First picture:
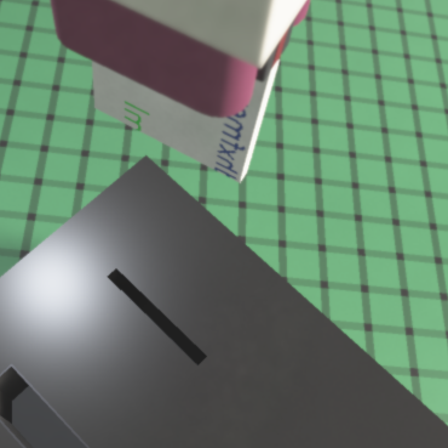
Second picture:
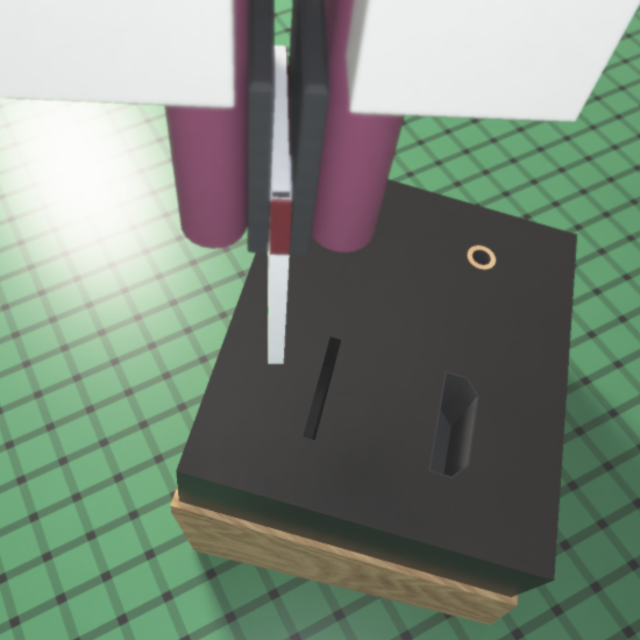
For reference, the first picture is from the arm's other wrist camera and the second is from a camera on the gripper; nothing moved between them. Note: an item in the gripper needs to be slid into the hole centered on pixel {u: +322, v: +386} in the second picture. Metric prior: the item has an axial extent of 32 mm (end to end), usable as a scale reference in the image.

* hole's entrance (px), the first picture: (155, 315)
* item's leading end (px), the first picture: (169, 140)
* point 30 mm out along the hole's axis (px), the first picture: (150, 254)
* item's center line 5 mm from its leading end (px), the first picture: (171, 119)
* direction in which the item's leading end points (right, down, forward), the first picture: [-0.11, 0.44, 0.89]
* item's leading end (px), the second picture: (275, 295)
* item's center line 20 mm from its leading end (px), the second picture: (277, 198)
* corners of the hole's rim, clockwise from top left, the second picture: (330, 336), (341, 339), (315, 440), (302, 436)
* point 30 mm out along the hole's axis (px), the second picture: (352, 305)
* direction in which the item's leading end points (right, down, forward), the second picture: [-0.05, 0.47, 0.88]
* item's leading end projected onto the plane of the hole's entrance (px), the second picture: (255, 403)
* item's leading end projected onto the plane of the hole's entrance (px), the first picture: (171, 245)
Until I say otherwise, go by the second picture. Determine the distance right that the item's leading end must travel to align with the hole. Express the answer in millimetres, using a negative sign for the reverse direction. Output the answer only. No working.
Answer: 12.2
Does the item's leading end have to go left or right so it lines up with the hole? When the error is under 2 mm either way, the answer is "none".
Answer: right
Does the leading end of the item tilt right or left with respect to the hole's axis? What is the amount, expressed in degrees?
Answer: 5° right
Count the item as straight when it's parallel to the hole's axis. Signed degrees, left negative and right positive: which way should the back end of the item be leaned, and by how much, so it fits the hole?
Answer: +5°
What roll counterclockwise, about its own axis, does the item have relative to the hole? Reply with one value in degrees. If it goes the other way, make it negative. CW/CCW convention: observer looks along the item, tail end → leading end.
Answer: 16
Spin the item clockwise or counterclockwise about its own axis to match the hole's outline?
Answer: clockwise
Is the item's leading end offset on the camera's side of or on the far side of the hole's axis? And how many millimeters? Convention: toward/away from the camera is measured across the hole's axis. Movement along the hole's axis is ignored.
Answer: 8.0 mm to the camera's side
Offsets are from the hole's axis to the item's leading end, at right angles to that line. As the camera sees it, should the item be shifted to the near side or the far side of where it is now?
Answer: the far side
